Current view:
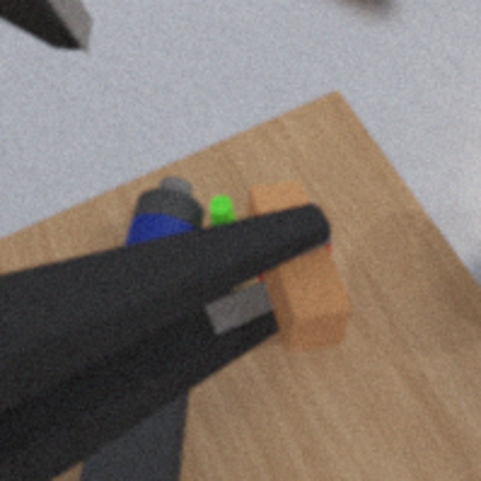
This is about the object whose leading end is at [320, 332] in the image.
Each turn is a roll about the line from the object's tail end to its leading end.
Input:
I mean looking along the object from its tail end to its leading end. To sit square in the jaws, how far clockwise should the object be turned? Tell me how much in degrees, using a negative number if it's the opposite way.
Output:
+11
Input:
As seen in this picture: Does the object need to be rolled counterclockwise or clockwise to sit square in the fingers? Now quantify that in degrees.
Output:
11° counterclockwise
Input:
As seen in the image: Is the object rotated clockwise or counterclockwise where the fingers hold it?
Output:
clockwise
